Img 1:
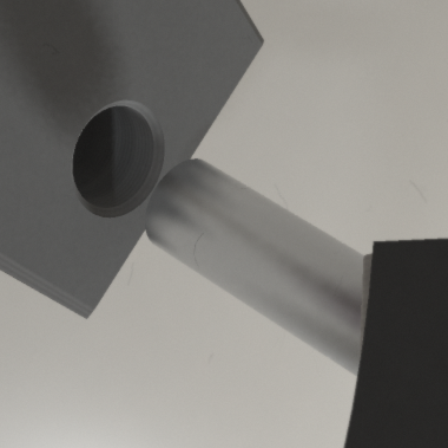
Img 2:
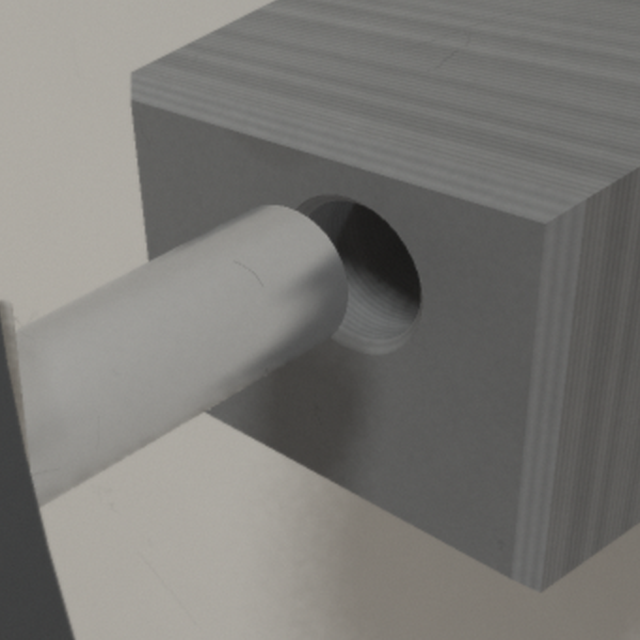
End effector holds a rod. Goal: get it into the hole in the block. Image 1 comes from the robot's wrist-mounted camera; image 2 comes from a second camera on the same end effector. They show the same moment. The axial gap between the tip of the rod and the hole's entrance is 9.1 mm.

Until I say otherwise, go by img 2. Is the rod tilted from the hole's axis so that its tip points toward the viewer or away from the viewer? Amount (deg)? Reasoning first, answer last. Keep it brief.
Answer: If it were straight, the rod would be seen about 53° from end-on
It's seen about 46° from end-on
Its tail end leans 53 - 46 = 7° toward the viewer, so its tip points away from the viewer
Answer: away, 7 degrees

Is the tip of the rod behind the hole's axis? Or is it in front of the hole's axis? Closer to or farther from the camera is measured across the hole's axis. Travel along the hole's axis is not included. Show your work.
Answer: Img 2: tip at (283, 277), hole at (349, 276)
Img 1: tip at (182, 204), hole at (120, 160)
Let g be the gap along the axis, d the offset away from img 2's camera, and s the offset downward in img 2
s ≈ -3.0 mm
In img 2 it looks 4.7 mm out along the axis: 0.78 g + 0.63 d + 0.01 s = 4.7
In img 1 it looks 2.0 mm across the axis (down is positive): -0.9 d + 0.45 s = 2.0
Solving: g = 9.1 mm, d = -3.7 mm
Answer: in front

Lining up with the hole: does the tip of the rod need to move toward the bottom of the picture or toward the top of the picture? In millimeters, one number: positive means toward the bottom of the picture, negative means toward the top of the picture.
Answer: 3.0
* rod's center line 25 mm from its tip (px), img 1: (320, 290)
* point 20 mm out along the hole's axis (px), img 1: (228, 209)
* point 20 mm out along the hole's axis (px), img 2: (189, 370)
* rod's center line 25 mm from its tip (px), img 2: (81, 388)
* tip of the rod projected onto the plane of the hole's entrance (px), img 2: (356, 235)
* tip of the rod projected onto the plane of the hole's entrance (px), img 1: (135, 182)
